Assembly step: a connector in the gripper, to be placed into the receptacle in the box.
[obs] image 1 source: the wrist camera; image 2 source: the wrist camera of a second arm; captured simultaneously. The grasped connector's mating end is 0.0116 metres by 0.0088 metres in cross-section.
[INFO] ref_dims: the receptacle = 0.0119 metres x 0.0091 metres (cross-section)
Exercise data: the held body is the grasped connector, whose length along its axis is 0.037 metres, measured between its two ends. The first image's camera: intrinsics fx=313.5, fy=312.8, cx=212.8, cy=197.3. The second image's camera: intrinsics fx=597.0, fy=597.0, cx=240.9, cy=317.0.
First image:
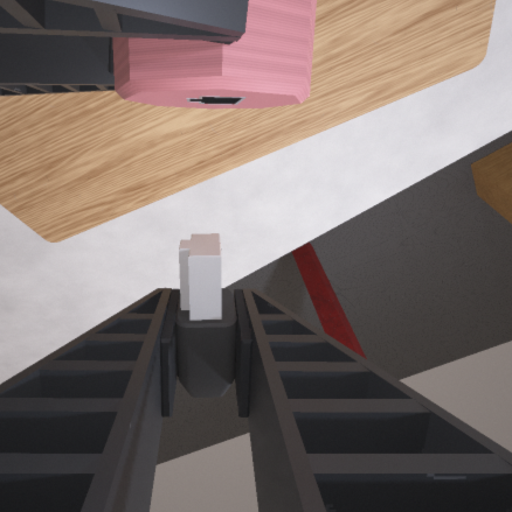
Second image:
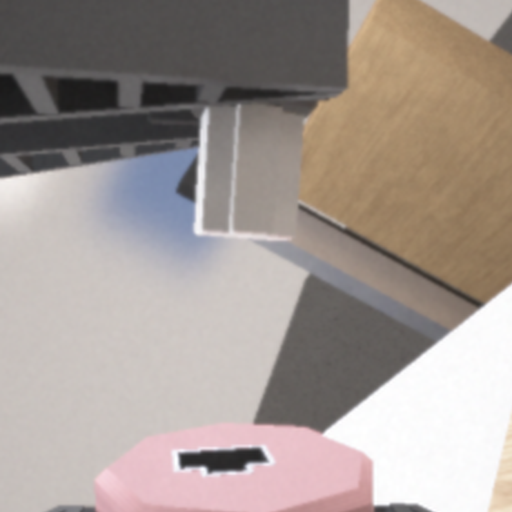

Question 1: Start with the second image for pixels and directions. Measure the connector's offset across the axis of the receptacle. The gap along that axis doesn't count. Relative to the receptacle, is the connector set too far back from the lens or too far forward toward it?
Too far forward toward the lens, 2 mm.
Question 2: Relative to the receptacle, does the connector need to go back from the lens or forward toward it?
Back from the lens, 2 mm.
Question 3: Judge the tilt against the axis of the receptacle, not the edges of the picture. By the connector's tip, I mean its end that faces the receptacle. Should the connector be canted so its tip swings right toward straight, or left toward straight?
Right
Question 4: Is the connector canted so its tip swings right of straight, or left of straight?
Left
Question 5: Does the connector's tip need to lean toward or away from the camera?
It needs to lean away from the camera.
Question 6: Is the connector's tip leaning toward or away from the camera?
It's leaning toward the camera.
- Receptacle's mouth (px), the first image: (220, 100)
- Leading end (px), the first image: (205, 243)
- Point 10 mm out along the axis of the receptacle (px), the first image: (219, 154)
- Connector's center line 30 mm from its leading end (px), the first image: (206, 357)
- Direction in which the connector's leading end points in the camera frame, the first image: [-0.01, -0.96, -0.28]
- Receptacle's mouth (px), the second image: (222, 457)
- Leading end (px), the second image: (243, 236)
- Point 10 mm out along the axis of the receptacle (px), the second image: (220, 384)
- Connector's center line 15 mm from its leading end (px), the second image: (251, 114)
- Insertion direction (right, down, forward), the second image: [0.02, 0.99, 0.11]
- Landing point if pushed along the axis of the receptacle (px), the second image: (247, 462)
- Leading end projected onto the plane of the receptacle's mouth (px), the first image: (206, 102)
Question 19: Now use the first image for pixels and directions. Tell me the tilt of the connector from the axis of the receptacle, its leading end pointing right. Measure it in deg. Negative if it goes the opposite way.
-1
